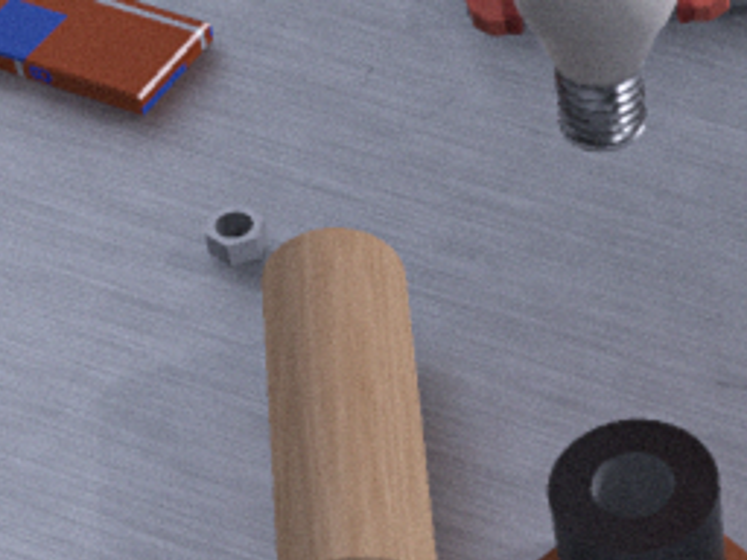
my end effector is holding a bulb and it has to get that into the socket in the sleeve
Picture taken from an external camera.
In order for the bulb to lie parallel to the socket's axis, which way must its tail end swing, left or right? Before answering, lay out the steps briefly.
Leading end at (602, 123)
10 mm back along its center line: (599, 65)
If it were straight, that would be at (595, 65)
The difference has a component of 4.1 px right
At about 7.7 px/mm, that's 4.1 / 7.7 = 0.5 mm
Its tail end leans asin(0.5 / 10) = 3° that way, so its leading end points left
Answer: left

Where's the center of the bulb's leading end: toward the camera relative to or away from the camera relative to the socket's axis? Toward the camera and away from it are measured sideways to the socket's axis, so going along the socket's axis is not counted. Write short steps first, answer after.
Leading end at (602, 123), socket at (633, 485)
Gap along the axis ≈ 67.1 mm
Pushed straight in, it lands at (640, 445)
Its miss has a component of 38.3 px away from the camera
Scale that way ≈ 5.0 px/mm
Offset = 38.3 / 5.0 = 7.7 mm
Answer: away

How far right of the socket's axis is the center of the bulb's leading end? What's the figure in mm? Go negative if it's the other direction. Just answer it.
1.9

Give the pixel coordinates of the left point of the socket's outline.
(591, 490)

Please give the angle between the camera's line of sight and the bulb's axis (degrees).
47°

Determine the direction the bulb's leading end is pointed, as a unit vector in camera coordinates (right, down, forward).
[0.01, 0.56, 0.83]

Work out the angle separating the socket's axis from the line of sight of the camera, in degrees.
39°

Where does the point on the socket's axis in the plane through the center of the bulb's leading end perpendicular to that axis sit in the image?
(593, 165)

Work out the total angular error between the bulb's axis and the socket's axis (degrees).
3°
